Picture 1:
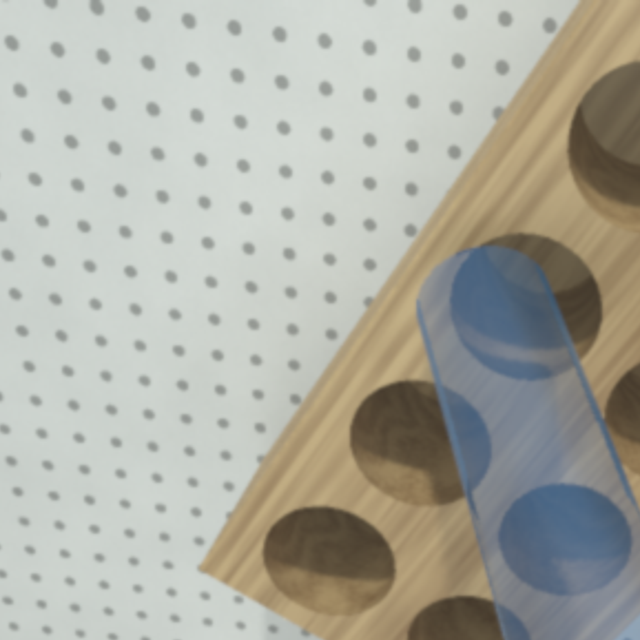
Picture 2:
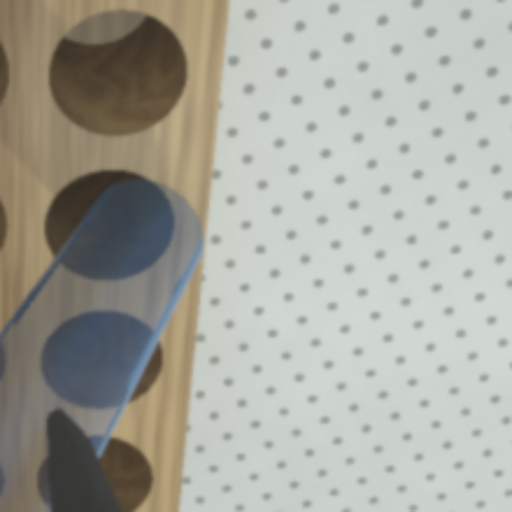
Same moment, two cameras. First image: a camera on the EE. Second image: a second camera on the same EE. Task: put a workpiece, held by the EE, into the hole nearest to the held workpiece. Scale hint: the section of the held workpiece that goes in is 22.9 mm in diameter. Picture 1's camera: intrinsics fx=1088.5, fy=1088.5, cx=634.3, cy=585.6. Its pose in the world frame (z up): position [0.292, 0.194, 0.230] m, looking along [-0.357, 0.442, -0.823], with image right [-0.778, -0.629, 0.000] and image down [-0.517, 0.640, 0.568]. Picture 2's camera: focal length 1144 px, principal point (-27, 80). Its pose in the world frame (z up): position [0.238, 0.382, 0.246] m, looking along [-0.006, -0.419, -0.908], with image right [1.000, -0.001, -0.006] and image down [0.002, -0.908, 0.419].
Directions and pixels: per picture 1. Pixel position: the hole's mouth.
(526, 309)

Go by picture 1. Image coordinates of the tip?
(483, 302)

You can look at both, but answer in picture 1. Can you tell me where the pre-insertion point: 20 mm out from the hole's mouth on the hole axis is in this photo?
(516, 355)

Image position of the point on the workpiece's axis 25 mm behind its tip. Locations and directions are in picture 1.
(515, 399)

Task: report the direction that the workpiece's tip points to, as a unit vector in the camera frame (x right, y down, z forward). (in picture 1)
[-0.28, -0.76, 0.59]

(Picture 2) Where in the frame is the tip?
(147, 229)

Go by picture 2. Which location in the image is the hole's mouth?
(109, 226)

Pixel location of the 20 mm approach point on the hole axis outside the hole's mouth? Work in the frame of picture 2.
(120, 283)

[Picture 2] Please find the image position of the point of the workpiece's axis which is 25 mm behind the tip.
(109, 292)

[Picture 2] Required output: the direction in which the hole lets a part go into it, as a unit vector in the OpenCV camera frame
[0.01, -0.42, 0.91]

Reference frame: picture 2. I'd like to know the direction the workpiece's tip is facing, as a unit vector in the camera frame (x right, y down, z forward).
[0.41, -0.34, 0.85]

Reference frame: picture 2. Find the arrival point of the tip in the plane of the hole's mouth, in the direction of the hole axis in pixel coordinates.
(145, 218)

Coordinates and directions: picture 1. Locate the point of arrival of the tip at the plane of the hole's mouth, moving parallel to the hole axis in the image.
(486, 293)

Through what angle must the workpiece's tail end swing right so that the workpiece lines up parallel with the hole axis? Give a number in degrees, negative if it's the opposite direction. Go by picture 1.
-21

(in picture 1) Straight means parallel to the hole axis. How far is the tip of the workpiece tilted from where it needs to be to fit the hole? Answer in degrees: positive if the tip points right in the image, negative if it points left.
-21°

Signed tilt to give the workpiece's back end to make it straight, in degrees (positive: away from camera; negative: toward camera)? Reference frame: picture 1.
-11°

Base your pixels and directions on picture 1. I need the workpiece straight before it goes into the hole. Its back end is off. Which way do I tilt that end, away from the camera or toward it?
Toward the camera.

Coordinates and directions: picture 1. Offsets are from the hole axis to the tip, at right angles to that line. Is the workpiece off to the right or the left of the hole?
It's off to the left.

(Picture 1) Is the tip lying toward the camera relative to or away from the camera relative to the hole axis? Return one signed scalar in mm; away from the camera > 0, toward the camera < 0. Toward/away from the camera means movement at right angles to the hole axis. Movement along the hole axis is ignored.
-0.6

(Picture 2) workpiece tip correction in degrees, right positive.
-22

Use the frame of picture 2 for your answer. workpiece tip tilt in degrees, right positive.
22
